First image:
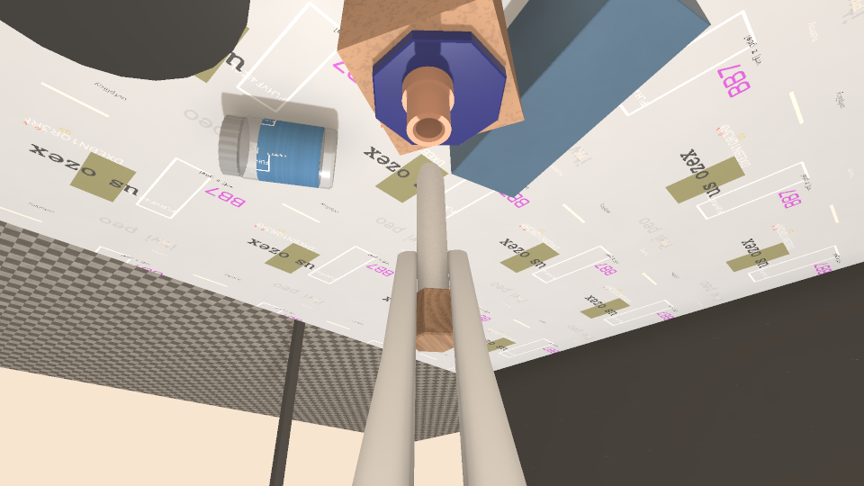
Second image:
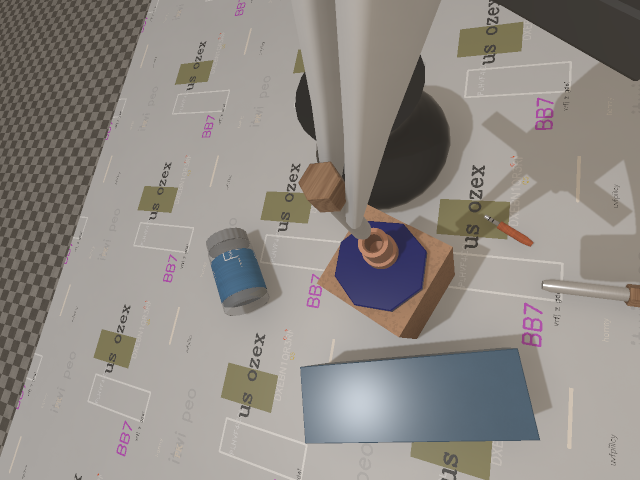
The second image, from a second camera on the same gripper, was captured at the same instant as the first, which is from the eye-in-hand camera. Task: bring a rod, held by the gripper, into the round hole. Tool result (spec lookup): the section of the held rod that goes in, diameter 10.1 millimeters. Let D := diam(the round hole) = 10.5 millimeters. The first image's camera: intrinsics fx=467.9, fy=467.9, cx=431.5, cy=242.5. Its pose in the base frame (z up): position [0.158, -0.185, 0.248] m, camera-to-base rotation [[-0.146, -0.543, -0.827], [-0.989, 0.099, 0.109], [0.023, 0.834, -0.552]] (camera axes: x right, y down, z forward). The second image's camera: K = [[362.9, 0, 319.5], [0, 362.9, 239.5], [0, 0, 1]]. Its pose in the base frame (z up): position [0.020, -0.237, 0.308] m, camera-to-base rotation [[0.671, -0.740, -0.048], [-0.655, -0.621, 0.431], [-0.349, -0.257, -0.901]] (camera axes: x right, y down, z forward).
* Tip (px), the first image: [430, 168]
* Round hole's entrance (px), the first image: [428, 130]
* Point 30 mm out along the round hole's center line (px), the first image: [430, 189]
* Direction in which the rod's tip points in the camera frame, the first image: [-0.02, -0.83, 0.55]
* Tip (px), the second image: [364, 233]
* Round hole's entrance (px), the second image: [372, 242]
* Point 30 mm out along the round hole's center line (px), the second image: [359, 227]
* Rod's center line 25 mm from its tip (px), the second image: [351, 218]
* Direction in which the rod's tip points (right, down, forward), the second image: [0.35, 0.26, 0.90]
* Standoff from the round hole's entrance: 20.1 mm
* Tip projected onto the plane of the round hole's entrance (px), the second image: [372, 242]
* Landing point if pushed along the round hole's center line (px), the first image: [428, 130]
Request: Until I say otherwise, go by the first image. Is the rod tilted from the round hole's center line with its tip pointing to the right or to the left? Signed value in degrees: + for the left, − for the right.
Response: 0
